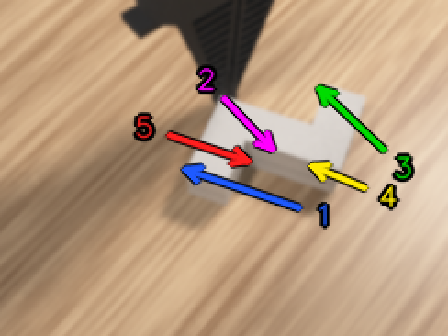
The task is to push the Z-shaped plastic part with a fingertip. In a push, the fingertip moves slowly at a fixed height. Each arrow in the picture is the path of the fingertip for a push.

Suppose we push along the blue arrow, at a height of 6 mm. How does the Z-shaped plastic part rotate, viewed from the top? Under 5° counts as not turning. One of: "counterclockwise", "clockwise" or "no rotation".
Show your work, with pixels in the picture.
The push goes from [298, 207] to [185, 169].
In the picture, it goes mostly left.
The center of mass is at [277, 144]. Projected to the push's height, it's at [276, 151].
The push's line passes below the center of mass.
Pushing left, below the center of mass, turns it clockwise.
Answer: clockwise
